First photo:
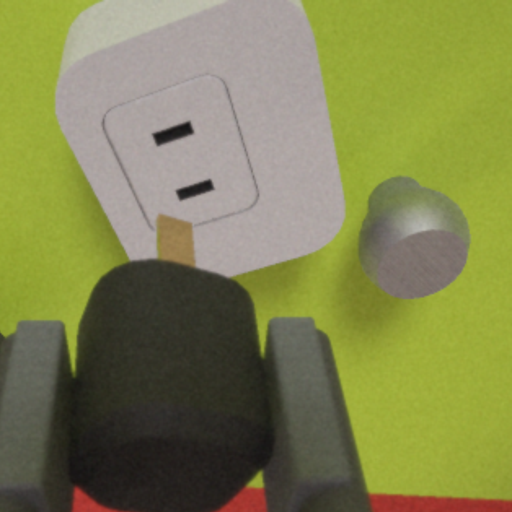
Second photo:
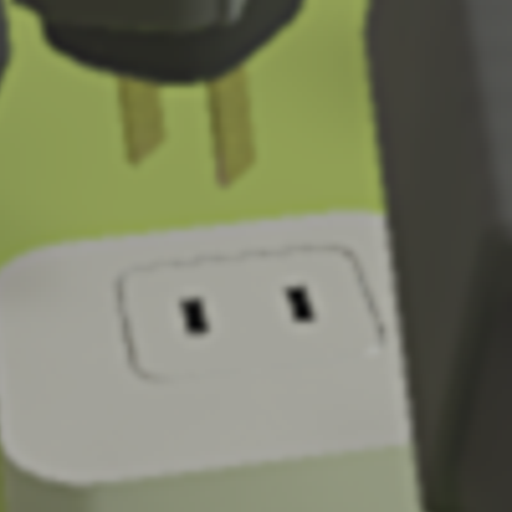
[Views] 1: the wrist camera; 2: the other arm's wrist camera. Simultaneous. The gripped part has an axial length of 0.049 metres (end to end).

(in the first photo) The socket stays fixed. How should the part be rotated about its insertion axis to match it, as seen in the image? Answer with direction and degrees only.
counterclockwise 41 degrees

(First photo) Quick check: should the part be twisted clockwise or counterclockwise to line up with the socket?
counterclockwise

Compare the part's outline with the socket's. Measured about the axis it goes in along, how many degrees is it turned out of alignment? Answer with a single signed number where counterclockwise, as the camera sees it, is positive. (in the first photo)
-41 degrees

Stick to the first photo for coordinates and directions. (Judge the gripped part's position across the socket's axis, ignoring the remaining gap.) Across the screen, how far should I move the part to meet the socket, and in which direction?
5.0 mm to the right

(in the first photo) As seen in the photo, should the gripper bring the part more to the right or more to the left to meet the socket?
It should bring it more to the right.

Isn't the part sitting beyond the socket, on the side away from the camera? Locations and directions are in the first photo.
Yes

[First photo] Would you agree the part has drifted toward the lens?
No

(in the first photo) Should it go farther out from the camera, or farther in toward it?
Farther in toward the camera, 6.8 mm.

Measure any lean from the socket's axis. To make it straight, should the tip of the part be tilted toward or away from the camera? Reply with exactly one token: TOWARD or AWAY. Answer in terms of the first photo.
AWAY

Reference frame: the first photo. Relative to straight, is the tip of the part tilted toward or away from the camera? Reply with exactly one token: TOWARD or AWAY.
TOWARD

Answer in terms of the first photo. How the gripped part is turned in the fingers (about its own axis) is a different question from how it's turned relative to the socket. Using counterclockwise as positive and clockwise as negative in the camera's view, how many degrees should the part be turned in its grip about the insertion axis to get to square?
+21°

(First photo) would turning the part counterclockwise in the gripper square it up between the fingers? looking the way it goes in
yes

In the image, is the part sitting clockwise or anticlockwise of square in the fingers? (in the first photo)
clockwise
